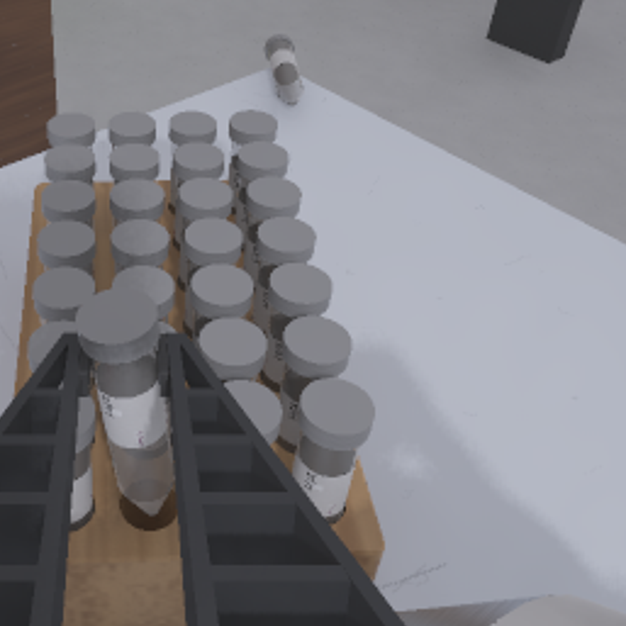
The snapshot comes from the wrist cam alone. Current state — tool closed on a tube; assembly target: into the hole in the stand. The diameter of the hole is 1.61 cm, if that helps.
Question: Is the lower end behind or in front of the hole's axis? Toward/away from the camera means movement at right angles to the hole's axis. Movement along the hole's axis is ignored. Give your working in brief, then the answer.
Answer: Lower end at (152, 509), hole at (149, 504)
Gap along the axis ≈ 3.6 mm
Pushed straight in, it lands at (151, 516)
Its miss has a component of 12.5 px toward the viewer
Scale that way ≈ 3.28 px/mm
Offset = 12.5 / 3.28 = 3.8 mm
=> In front

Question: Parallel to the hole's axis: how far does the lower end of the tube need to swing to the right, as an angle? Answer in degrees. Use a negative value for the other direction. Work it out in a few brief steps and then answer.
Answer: Lower end at (152, 509)
50 mm back along its center line: (127, 377)
If it were straight, that would be at (156, 379)
The difference has a component of 28.6 px to the left
At about 4.39 px/mm, that's 28.6 / 4.39 = 6.5 mm
Its top leans asin(6.5 / 50) = 7° that way, so its lower end points to the right
=> -7

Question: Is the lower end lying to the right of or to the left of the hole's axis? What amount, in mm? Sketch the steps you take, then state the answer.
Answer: Lower end at (152, 509), hole at (149, 504)
Gap along the axis ≈ 3.6 mm
Pushed straight in, it lands at (151, 516)
Its miss has a component of 2.9 px to the right
Scale that way ≈ 3.74 px/mm
Offset = 2.9 / 3.74 = 0.8 mm
=> 0.8 mm right
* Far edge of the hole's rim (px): (150, 478)
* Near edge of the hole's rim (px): (148, 531)
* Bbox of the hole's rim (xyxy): [119, 479, 179, 530]
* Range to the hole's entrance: 23.8 cm
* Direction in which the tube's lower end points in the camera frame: [0.13, 0.80, 0.58]
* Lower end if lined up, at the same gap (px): (149, 496)
